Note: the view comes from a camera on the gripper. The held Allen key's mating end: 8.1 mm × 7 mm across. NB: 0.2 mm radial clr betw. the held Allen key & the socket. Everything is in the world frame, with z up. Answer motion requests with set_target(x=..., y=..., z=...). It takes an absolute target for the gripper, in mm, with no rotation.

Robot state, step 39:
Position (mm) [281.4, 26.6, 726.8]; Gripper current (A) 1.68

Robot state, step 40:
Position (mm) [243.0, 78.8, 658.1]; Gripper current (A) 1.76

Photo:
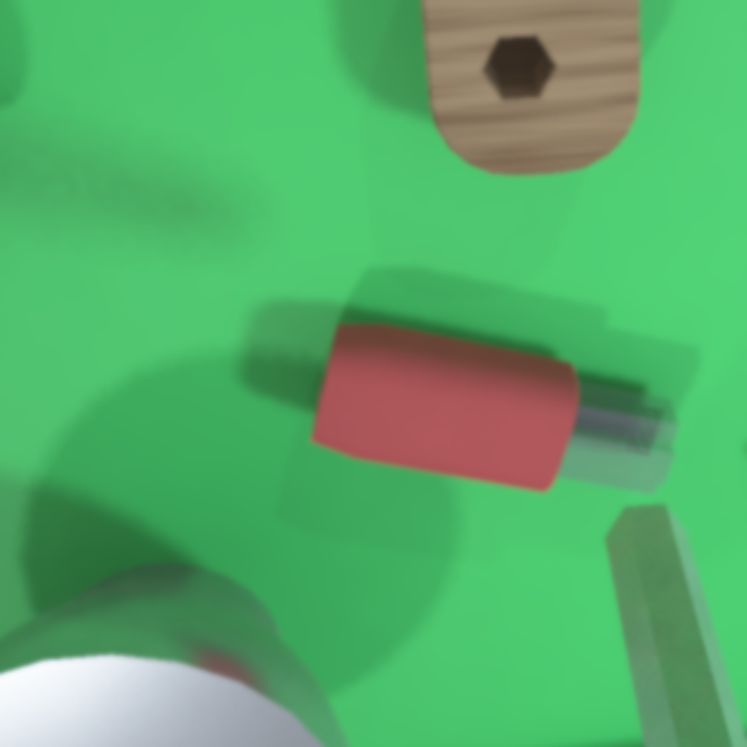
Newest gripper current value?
1.76 A
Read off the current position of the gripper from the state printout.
[243.0, 78.8, 658.1]
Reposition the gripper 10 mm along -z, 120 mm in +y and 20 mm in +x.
set_target(x=263.0, y=198.8, z=648.1)
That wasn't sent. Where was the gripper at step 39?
[281.4, 26.6, 726.8]
